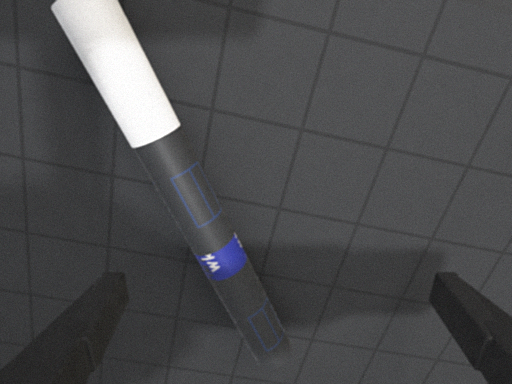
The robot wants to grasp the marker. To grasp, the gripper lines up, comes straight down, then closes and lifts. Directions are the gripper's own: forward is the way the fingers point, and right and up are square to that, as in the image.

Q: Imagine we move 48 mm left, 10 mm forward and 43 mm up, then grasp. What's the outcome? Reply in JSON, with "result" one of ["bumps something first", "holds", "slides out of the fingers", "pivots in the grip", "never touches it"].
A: {"result": "holds"}

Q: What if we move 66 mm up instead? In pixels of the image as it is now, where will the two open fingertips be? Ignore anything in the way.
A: (93, 99) and (480, 101)

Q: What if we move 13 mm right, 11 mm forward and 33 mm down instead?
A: (177, 331) and (431, 331)

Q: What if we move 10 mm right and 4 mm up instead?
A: (155, 277) and (462, 277)

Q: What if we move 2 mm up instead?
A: (126, 282) and (433, 282)
